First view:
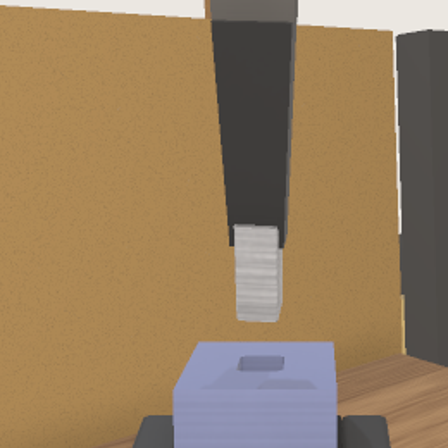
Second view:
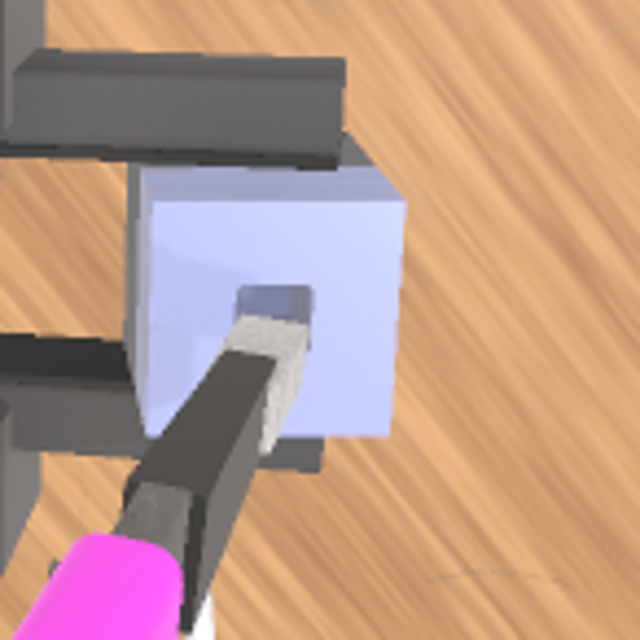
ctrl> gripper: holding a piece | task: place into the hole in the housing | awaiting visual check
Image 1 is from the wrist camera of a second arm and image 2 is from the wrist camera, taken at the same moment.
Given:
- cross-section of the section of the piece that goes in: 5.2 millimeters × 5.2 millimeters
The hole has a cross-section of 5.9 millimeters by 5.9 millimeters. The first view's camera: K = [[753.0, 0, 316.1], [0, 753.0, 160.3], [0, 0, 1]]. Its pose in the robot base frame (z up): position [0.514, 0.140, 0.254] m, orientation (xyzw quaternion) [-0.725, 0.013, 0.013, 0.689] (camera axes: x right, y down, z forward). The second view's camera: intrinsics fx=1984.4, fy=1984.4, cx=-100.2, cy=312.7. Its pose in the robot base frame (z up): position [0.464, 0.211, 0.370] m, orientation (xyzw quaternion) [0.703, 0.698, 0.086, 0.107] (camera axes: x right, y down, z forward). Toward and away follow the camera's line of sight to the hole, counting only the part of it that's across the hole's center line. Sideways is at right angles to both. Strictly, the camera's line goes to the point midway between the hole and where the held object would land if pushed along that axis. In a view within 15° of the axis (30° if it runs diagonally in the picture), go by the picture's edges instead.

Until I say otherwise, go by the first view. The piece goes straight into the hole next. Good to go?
No. Tilt the piece's tail end 18° to the far side, pivoting on its leading end. Twist it 5° counterclockwise, as seen from its tail end. Move the piece 1 mm to the far side. Then push it straight in.

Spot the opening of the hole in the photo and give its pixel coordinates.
(261, 363)

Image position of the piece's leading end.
(260, 310)

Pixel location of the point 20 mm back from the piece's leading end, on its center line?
(257, 163)

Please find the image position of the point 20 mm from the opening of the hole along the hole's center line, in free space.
(260, 208)

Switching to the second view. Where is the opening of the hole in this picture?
(273, 321)

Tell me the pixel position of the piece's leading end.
(270, 351)

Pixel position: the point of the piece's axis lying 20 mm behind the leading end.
(216, 450)

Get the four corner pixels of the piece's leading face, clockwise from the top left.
(239, 312), (310, 324), (301, 390), (231, 377)

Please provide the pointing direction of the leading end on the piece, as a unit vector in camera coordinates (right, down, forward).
[0.34, -0.30, 0.89]

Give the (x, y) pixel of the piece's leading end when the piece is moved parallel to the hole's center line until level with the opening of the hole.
(256, 321)

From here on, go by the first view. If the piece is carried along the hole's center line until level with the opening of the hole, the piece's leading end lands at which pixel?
(260, 366)
